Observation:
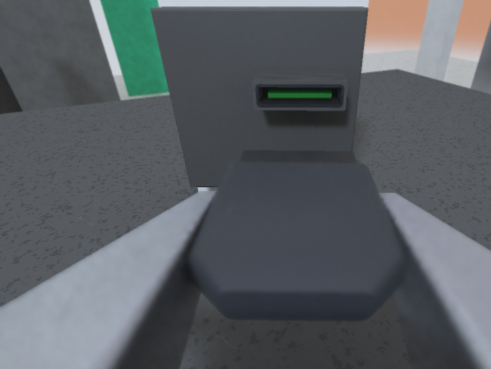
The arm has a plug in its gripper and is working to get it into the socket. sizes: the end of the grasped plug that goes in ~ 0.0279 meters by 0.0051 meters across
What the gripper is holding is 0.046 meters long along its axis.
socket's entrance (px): [299, 96]
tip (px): [298, 159]
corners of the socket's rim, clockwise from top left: [258, 87], [341, 87], [340, 104], [259, 104]
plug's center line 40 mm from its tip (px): [296, 274]
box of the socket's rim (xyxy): [258, 87, 341, 104]
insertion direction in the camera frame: [0.02, -0.55, 0.83]
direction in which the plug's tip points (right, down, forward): [0.01, -0.55, 0.84]
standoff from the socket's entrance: 37 mm
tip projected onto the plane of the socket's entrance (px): [299, 113]
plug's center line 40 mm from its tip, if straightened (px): [295, 276]
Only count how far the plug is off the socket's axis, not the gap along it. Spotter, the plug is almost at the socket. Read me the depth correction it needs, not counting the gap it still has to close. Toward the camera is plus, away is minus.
+6 mm
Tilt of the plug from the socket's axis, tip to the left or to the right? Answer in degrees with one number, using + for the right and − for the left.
0
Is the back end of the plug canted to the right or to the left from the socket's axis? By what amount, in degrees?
0 degrees
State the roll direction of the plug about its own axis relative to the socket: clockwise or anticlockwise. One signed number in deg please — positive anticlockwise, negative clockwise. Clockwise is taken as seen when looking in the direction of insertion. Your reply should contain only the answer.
0
